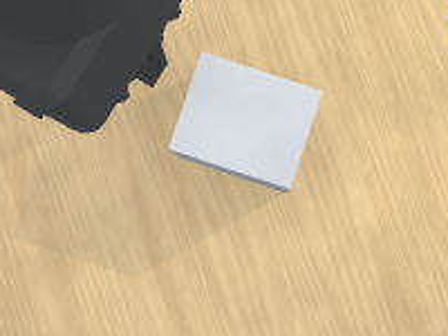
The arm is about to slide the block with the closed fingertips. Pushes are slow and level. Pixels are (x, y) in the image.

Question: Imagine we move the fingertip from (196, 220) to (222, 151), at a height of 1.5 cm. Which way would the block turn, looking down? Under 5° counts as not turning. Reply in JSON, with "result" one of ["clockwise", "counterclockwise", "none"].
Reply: {"result": "clockwise"}
